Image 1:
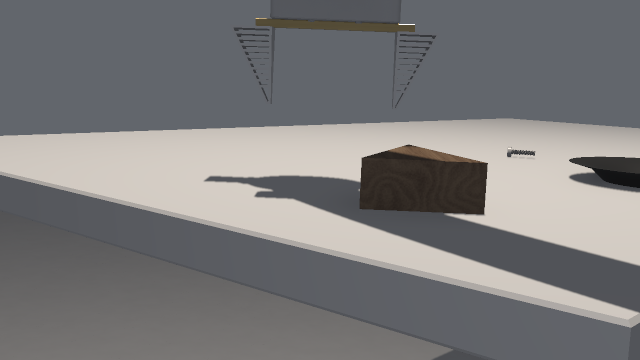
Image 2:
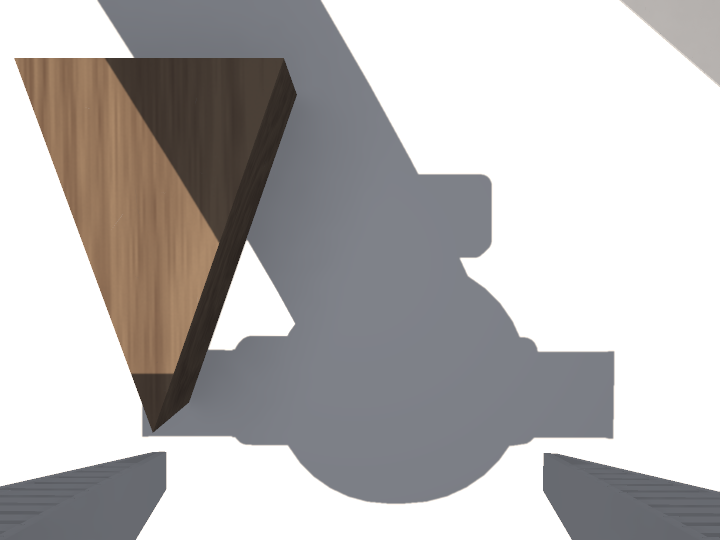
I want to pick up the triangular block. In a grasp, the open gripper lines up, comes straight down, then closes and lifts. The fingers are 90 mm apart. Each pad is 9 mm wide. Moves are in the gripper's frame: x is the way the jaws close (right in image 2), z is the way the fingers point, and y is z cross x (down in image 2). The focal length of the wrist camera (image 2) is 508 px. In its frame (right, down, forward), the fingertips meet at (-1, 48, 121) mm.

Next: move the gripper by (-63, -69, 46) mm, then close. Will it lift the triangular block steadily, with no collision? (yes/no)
yes

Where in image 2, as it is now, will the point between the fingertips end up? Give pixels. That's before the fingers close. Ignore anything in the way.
(163, 202)

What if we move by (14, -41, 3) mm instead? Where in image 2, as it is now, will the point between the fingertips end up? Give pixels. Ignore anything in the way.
(413, 300)

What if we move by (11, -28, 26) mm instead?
(393, 338)

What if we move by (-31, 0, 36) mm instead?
(255, 423)

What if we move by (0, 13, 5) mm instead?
(354, 512)

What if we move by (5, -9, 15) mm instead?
(375, 414)

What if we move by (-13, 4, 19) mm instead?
(308, 456)
